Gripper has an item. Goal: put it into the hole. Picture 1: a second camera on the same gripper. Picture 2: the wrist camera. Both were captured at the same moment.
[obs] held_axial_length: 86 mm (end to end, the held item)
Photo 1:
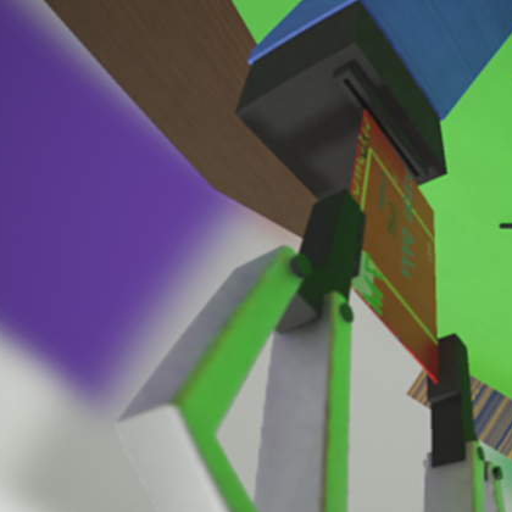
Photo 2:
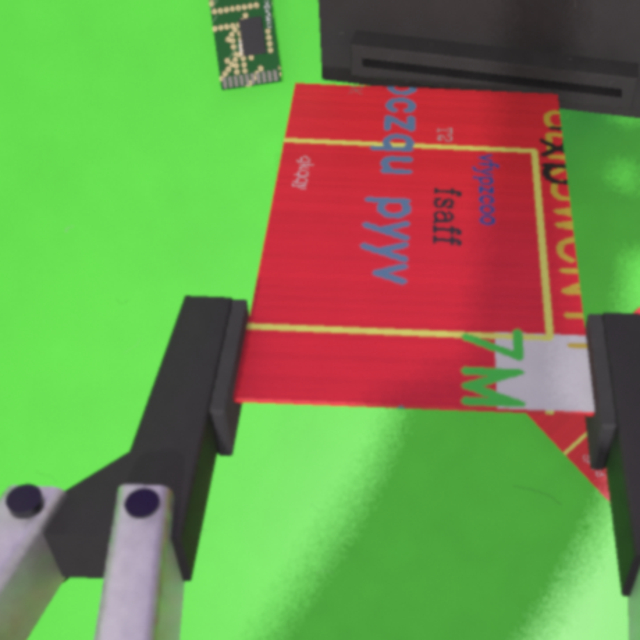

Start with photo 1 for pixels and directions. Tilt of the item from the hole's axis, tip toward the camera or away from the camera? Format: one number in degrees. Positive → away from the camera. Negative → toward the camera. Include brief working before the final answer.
If it were straight, the item would be seen about 40° from end-on
It's seen about 33° from end-on
Its back end leans 40 - 33 = 7° toward the camera, so its tip points away from the camera
=> 7

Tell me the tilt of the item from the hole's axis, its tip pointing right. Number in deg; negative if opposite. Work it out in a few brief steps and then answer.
Tip at (401, 163)
50 mm back along its center line: (397, 247)
If it were straight, that would be at (406, 260)
The difference has a component of 8.6 px left
At about 3.08 px/mm, that's 8.6 / 3.08 = 2.8 mm
Its back end leans asin(2.8 / 50) = 3° that way, so its tip points right
=> 3

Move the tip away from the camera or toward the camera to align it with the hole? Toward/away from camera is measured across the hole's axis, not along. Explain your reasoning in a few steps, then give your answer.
Photo 1: tip at (401, 163), hole at (384, 130)
Photo 2: tip at (426, 89), hole at (491, 77)
Let g be the gap along the axis, d the offset away from photo 1's camera, and s the offset to the right in photo 1
s ≈ 6.3 mm
In photo 1 it looks 12.9 mm out along the axis: 0.59 g + 0.8 d - 0.02 s = 12.9
In photo 2 it looks 5.1 mm out along the axis: 0.51 g - 0.32 d + 0.8 s = 5.1
Solving: g = 7.1 mm, d = 11.1 mm
=> toward
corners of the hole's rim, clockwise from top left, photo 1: (343, 81), (347, 78), (419, 174), (415, 176)
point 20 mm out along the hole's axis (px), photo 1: (384, 163)
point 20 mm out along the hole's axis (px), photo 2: (479, 131)
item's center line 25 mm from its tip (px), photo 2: (423, 162)
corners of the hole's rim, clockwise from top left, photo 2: (363, 58), (621, 88), (620, 97), (363, 66)
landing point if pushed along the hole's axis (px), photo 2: (432, 71)
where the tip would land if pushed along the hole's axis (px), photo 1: (400, 151)

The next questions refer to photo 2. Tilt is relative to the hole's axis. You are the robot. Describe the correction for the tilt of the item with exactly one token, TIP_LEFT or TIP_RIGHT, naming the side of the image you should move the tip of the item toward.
TIP_RIGHT

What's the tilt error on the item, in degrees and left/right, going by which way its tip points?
8° left
